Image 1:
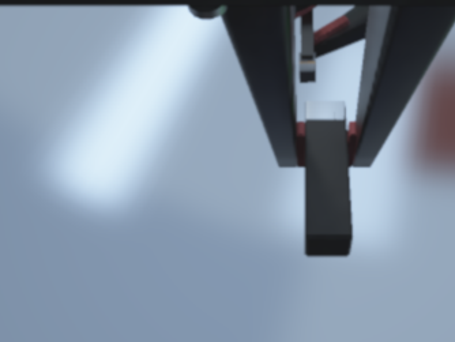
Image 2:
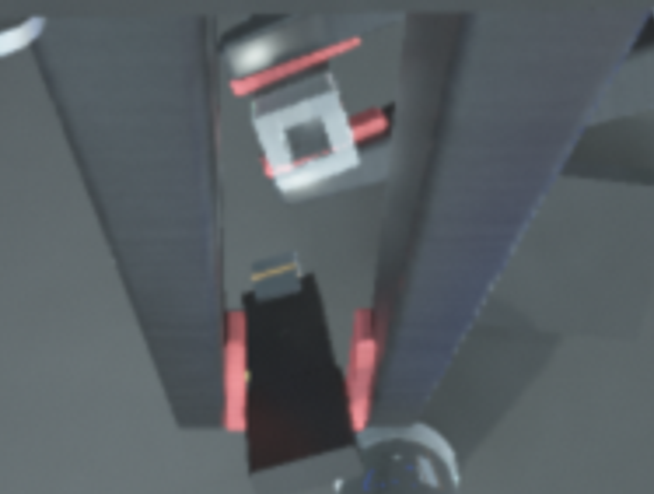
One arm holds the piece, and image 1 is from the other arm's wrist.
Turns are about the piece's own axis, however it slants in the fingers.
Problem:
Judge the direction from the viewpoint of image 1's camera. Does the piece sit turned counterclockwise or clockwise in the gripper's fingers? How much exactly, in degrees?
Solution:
17° clockwise
